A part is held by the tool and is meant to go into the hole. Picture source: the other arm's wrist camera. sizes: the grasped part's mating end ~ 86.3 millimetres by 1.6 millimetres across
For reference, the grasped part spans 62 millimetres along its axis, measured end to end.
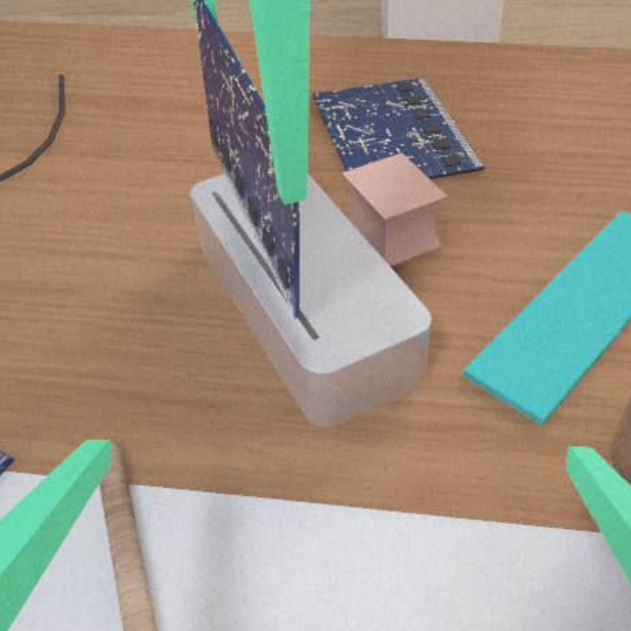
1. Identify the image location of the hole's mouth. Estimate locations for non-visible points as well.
[259, 257]
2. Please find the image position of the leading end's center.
[251, 225]
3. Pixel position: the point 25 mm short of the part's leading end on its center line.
[247, 169]
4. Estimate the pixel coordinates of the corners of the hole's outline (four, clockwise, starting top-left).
[212, 194], [217, 192], [317, 334], [311, 336]
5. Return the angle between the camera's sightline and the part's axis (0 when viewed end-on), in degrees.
44.4°
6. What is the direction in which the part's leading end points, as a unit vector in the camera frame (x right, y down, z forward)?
[-0.06, 0.61, 0.79]
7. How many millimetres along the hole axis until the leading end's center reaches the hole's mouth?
10.5 mm
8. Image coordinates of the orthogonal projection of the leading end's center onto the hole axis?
[256, 234]
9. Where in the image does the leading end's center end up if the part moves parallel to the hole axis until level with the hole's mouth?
[254, 248]
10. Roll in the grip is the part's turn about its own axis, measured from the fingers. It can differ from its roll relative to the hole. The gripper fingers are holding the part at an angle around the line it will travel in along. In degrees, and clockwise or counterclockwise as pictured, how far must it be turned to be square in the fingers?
3.2 degrees, clockwise
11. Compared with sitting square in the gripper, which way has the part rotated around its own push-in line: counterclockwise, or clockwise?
It has rotated counterclockwise, by 3.2 degrees.
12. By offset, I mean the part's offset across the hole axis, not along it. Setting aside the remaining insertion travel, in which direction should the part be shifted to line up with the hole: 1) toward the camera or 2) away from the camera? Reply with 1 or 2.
1
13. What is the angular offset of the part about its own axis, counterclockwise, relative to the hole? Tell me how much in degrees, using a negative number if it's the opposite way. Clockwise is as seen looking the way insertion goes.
-5.2
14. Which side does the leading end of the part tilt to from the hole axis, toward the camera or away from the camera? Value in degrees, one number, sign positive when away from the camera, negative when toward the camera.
+6.4
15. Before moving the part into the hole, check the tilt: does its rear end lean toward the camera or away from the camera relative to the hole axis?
Toward
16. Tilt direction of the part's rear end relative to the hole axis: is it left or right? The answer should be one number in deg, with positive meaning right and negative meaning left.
+2.6
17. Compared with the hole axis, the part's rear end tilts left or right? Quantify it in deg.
Right, 2.6°
